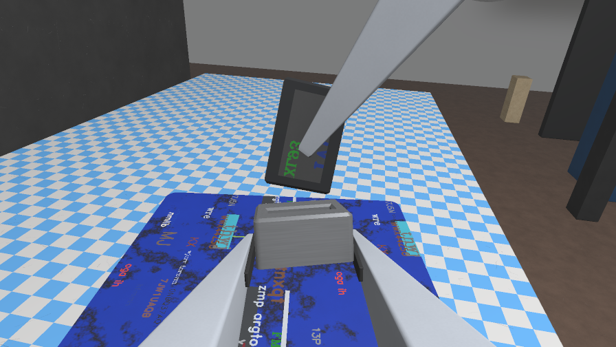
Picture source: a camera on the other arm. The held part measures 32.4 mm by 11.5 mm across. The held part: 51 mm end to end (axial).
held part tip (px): (296, 187)
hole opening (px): (299, 208)
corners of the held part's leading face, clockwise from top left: (266, 180), (323, 191), (326, 194), (266, 183)
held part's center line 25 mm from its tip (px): (306, 138)
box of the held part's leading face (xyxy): [266, 180, 326, 194]
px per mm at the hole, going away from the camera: 0.4
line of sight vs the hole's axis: 79°
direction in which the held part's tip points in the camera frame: [-0.20, 0.97, 0.10]
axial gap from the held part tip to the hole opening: 12 mm
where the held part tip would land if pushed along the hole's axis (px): (297, 210)
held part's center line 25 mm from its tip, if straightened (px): (293, 137)
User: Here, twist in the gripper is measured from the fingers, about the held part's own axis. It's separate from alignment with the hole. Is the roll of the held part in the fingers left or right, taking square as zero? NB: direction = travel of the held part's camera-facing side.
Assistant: right
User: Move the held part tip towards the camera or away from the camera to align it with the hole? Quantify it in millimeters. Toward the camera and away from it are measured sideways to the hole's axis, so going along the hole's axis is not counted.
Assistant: Can't tell exactly from this view: probably between 0 mm and 12 mm away. I'd look again from closer, or from another side.
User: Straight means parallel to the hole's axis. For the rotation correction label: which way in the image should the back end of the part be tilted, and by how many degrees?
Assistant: Left, 14°
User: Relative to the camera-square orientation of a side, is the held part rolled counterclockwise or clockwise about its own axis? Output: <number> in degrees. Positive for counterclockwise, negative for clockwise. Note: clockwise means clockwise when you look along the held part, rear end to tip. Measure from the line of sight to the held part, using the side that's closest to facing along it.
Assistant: 7
